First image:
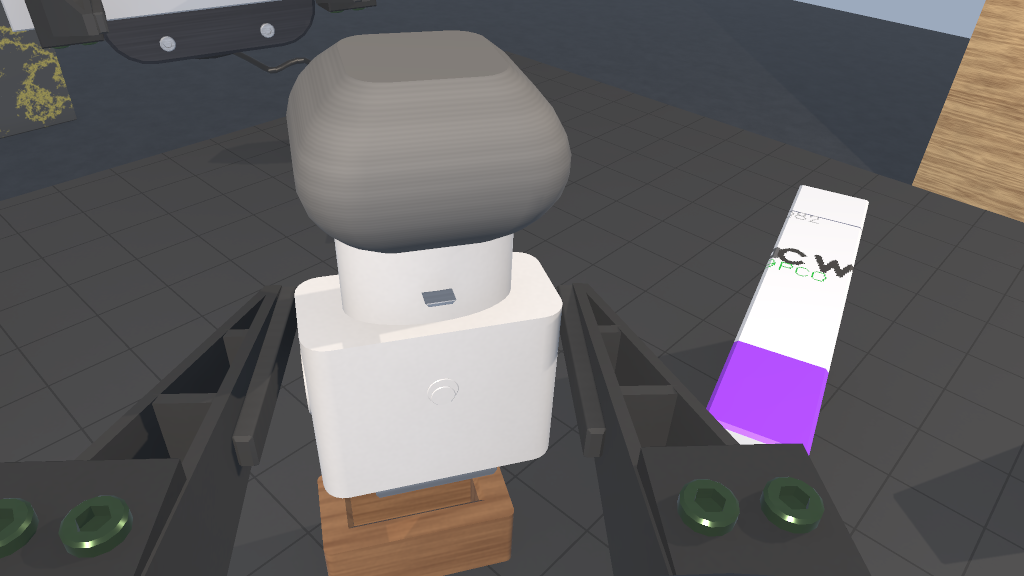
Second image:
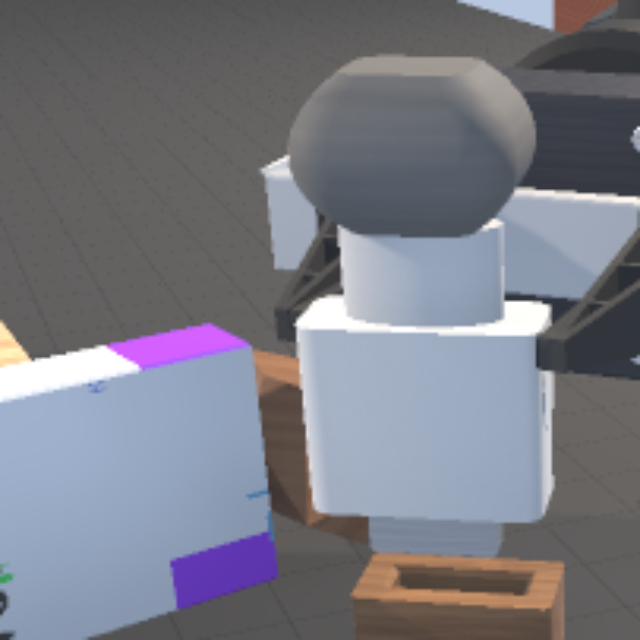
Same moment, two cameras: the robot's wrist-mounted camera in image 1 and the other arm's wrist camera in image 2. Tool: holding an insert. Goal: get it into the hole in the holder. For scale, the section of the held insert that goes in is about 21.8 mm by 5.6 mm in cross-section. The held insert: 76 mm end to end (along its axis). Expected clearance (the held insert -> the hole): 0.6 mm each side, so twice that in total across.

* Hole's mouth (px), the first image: [414, 494]
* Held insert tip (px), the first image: [434, 474]
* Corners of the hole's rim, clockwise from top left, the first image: [349, 492], [470, 469], [479, 496], [353, 522]
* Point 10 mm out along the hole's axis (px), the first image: [412, 458]
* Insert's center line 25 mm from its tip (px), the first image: [431, 371]
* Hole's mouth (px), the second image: [459, 579]
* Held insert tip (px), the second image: [437, 548]
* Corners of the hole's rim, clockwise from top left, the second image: [398, 567], [529, 574], [522, 592], [389, 584]
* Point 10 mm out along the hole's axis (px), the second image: [457, 526]
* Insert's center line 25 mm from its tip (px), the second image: [429, 407]
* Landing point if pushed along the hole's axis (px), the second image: [438, 576]
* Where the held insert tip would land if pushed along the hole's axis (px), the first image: [435, 493]

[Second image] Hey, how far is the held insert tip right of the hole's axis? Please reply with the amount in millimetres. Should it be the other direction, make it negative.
-3.5

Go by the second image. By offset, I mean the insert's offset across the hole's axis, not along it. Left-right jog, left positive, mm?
-3.5 mm

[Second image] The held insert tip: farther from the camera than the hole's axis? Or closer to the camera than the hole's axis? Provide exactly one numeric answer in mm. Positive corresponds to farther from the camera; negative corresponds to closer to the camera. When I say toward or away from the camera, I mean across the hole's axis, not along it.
1.5

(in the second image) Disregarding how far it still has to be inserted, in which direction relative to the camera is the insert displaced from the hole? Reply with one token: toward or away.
away

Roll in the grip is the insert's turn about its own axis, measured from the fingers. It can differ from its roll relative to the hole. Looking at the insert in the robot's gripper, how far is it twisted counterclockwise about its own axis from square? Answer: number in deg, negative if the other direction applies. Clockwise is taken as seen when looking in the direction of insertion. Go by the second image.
13

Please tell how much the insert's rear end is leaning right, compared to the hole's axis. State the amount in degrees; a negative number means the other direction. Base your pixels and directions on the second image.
0

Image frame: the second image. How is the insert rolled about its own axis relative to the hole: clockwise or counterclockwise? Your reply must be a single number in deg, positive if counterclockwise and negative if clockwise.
1
